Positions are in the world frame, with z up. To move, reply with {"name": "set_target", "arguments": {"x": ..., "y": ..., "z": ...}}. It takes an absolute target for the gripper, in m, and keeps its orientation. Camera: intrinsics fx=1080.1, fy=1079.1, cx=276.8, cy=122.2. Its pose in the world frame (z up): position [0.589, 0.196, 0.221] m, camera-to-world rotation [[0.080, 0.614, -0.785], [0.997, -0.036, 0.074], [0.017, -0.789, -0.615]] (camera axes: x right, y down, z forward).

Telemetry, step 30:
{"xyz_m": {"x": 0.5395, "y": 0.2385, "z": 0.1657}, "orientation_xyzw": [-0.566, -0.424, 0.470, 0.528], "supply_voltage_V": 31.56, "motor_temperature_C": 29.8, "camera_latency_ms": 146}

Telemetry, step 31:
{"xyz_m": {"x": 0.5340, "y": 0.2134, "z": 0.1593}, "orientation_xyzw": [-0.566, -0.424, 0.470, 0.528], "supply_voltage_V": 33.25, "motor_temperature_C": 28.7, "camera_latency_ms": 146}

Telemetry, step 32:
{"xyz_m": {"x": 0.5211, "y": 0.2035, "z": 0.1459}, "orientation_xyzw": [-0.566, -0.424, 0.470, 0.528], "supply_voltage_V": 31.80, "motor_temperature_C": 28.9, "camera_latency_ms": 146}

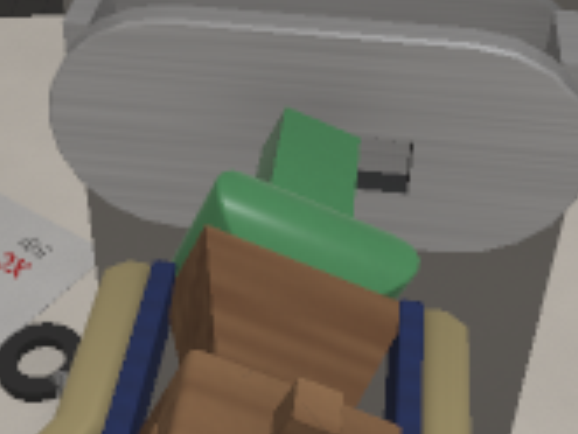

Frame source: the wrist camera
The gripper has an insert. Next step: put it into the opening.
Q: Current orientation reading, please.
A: [-0.566, -0.424, 0.470, 0.528]
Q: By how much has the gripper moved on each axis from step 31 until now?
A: {"x": -0.0129, "y": -0.0099, "z": -0.0134}
